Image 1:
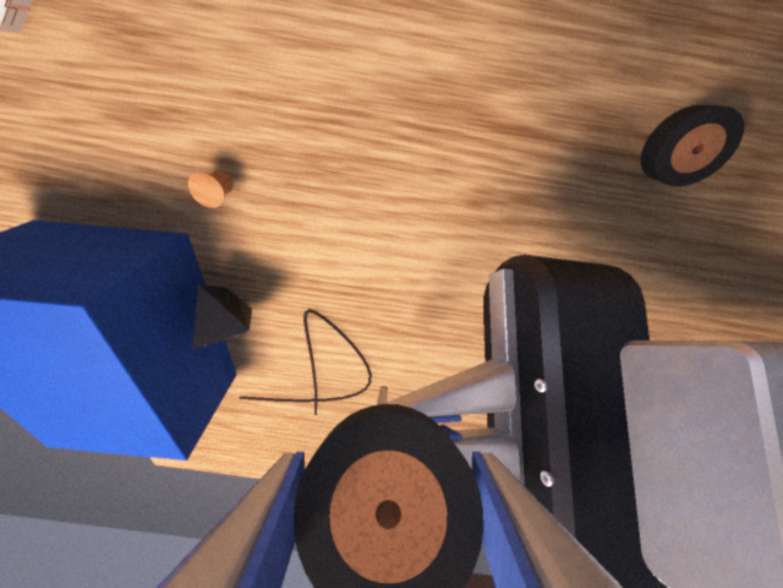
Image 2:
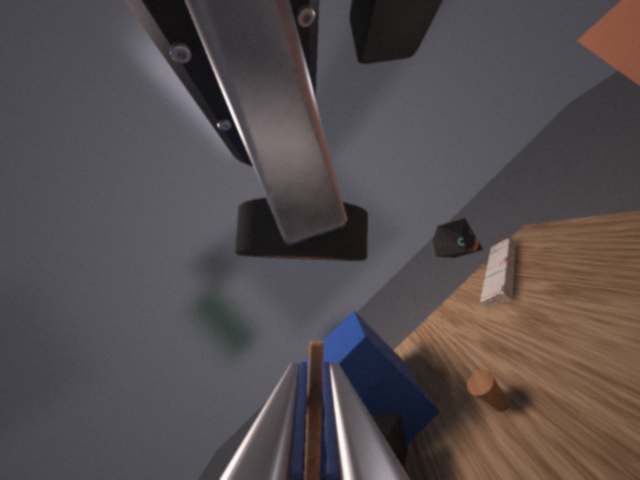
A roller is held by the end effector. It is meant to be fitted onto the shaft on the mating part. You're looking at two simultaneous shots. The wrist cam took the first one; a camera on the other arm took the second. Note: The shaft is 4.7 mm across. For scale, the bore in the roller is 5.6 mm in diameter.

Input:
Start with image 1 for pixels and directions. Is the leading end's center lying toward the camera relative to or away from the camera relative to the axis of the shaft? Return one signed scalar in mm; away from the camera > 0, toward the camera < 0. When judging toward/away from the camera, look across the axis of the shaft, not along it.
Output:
+5.6
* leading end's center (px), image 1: (388, 485)
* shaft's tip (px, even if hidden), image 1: (379, 434)
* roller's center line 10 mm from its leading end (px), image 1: (388, 504)
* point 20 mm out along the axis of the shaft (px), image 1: (377, 453)
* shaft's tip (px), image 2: (316, 341)
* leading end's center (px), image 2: (301, 258)
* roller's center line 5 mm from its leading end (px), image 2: (302, 242)
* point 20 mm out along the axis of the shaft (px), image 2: (318, 278)
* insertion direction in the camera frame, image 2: [-0.04, 0.99, -0.11]
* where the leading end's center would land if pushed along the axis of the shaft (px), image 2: (298, 344)
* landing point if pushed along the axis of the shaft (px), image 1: (388, 452)
